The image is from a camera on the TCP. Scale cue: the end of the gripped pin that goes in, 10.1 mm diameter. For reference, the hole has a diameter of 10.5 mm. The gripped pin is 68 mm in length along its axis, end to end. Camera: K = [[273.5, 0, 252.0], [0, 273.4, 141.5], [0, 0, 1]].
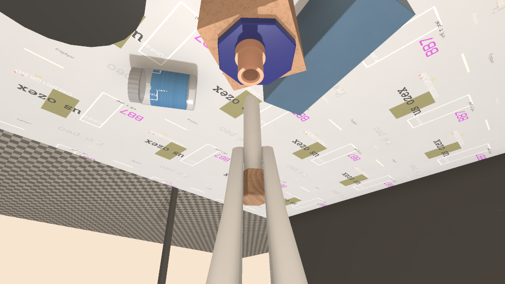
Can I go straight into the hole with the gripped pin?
Yes. It's lined up and straight, so guide it straight in.

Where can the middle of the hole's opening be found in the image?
(250, 76)

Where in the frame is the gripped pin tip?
(251, 98)

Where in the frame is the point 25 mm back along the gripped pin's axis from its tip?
(252, 130)

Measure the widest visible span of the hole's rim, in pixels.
16

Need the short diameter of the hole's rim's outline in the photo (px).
12

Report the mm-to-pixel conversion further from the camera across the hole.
1.1

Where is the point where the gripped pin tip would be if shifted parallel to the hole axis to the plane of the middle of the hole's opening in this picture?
(250, 76)
